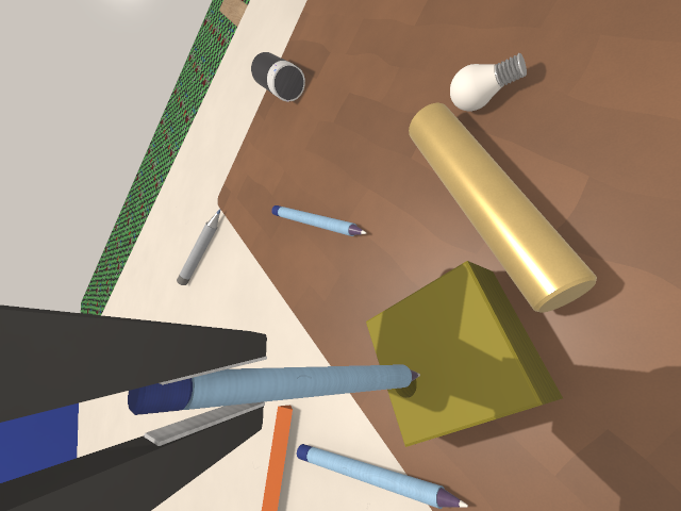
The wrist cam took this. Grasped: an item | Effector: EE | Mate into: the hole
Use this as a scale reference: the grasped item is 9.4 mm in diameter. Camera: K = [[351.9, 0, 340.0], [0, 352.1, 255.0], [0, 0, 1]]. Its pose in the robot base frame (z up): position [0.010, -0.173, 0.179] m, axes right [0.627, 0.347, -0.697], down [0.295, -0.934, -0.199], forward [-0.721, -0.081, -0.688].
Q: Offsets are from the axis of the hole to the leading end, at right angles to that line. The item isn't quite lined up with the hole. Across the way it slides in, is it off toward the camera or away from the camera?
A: toward
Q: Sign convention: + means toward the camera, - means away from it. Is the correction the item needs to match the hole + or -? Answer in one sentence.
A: The correction is -.
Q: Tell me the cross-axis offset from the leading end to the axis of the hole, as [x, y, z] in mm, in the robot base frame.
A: [-6.1, -7.9, 0.0]
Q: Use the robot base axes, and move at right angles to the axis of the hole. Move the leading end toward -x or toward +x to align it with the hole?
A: -x
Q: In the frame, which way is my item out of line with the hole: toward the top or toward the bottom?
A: top
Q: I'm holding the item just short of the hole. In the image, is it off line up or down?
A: up
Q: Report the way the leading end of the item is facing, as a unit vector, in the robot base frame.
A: [0.00, 0.00, -1.00]
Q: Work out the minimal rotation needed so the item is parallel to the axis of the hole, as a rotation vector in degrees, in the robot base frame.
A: [0, 0, 0]
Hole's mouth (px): (404, 383)
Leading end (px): (419, 374)
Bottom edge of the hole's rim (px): (406, 397)
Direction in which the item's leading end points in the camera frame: [0.70, 0.20, 0.69]
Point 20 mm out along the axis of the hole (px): (378, 385)
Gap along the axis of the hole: 1 mm
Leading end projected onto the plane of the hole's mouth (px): (421, 374)
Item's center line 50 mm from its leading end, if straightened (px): (343, 379)
